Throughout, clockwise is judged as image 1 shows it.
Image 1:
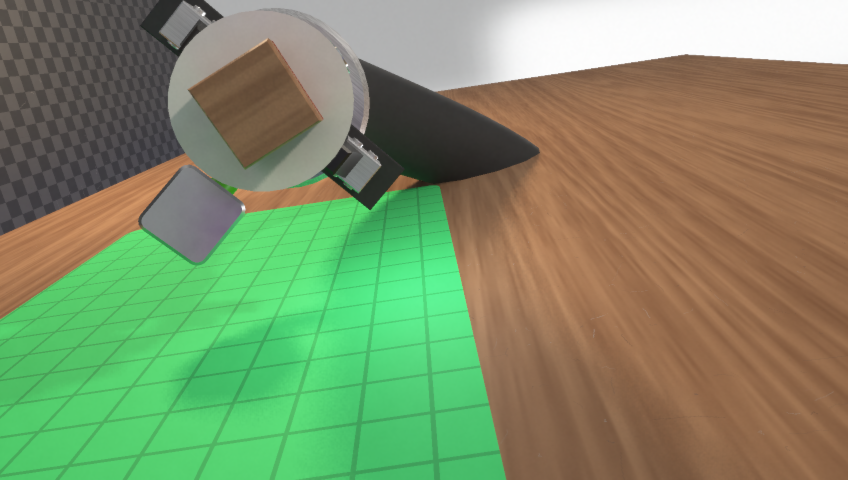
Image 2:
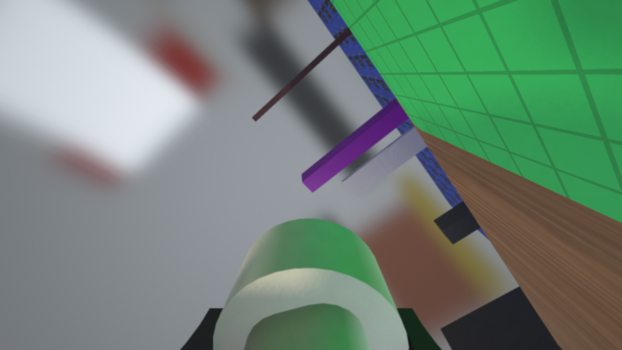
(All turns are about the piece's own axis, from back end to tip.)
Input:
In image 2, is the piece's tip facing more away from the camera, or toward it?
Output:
Away

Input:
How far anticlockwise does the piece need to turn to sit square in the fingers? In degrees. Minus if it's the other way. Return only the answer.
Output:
18
